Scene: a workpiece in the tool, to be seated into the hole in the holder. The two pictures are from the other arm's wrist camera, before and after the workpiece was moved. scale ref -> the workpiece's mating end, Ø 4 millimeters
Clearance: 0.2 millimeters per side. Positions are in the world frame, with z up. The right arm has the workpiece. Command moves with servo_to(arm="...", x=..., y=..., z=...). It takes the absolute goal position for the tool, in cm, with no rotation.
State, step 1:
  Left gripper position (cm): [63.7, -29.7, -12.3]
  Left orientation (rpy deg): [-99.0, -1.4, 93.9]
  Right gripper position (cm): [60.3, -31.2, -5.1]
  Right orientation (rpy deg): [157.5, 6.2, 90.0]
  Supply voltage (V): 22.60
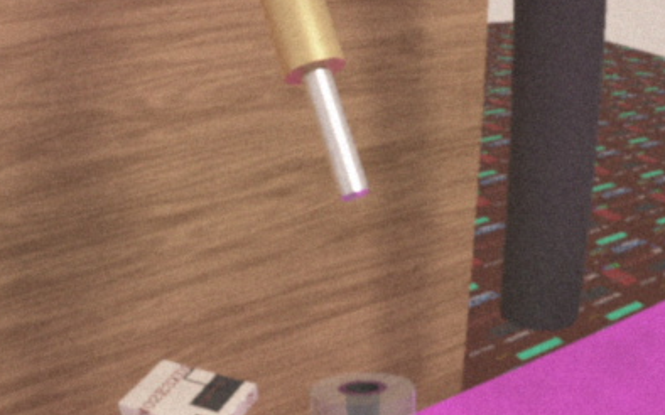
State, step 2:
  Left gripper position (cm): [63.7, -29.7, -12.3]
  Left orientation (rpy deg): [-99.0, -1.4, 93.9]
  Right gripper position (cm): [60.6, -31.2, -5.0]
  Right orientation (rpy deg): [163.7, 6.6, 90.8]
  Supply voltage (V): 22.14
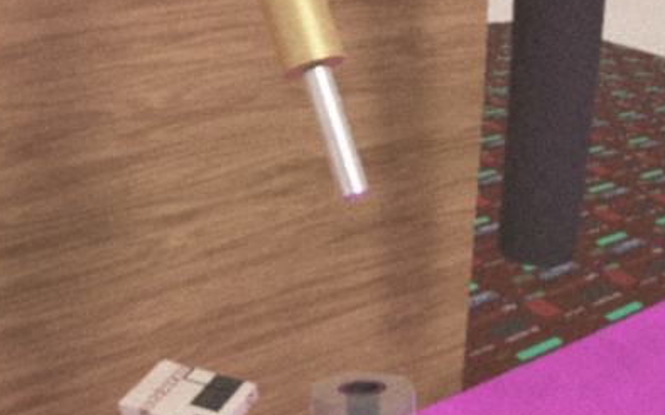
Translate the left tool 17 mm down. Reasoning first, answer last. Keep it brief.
Now at [63.7, -29.7, -12.3]
Move by [0.0, 0.0, -1.7]
x: 63.7 + 0.0 = 63.7
y: -29.7 + 0.0 = -29.7
z: -12.3 - 1.7 = -14.0
Answer: servo_to(arm="left", x=63.7, y=-29.7, z=-14.0)
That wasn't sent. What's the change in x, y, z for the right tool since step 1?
[0.3, 0.0, 0.1]
